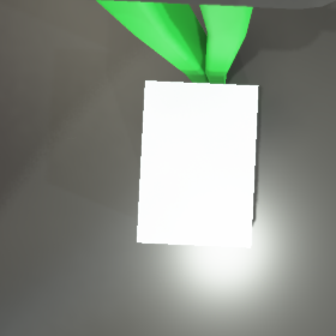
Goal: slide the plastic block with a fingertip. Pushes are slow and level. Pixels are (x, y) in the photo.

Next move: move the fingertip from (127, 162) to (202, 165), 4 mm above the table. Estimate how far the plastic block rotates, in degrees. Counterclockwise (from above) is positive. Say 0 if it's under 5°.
0
